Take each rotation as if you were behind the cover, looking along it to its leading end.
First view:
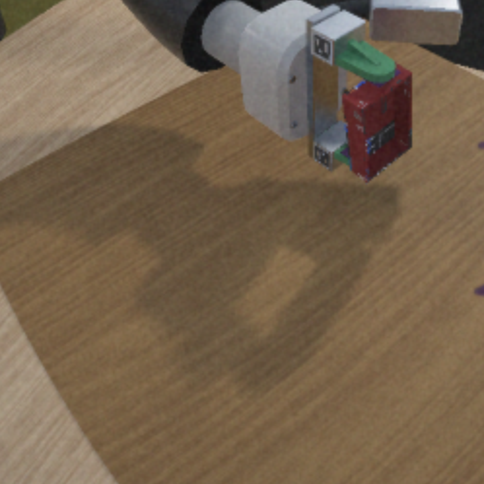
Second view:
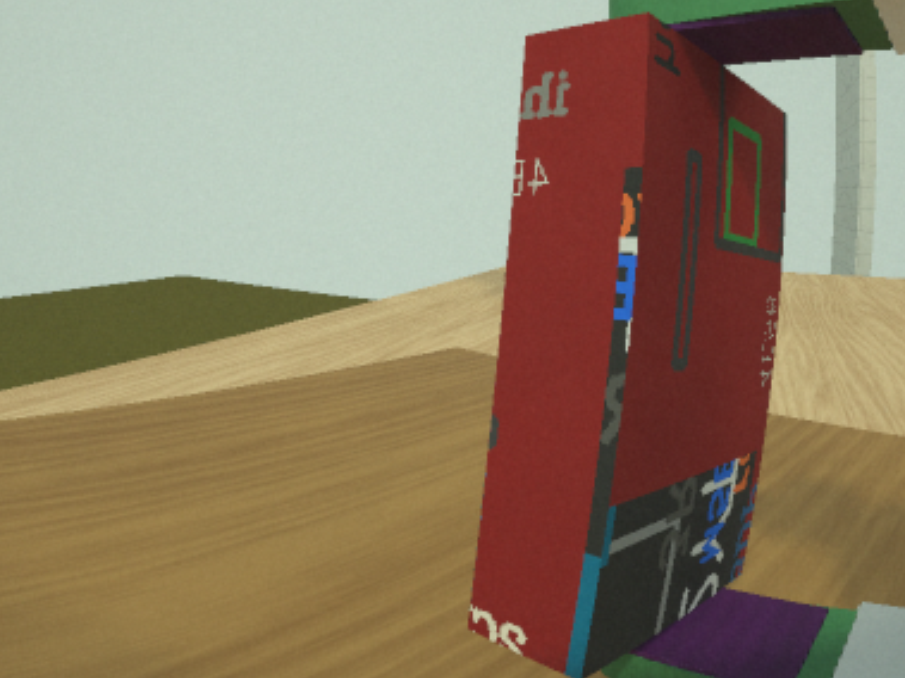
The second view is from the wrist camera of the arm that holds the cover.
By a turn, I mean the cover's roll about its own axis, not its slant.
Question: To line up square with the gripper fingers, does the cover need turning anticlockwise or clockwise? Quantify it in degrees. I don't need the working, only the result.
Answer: anticlockwise, 8°
